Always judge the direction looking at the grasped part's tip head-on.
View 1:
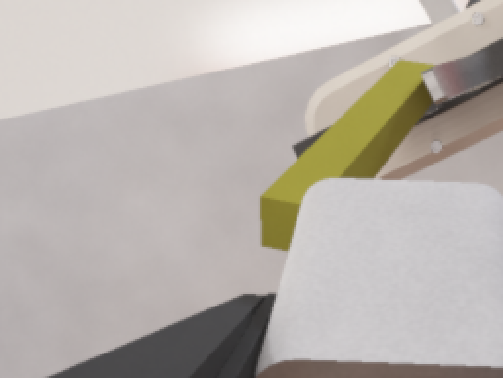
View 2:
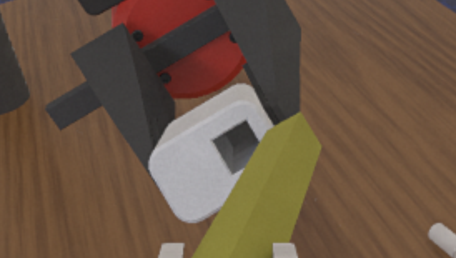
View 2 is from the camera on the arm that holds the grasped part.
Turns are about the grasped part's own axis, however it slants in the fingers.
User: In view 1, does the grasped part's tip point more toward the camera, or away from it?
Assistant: Toward
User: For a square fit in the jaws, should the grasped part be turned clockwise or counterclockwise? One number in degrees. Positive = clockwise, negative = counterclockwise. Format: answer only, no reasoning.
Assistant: -32
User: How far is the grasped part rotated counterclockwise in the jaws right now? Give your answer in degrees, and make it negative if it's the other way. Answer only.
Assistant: -32
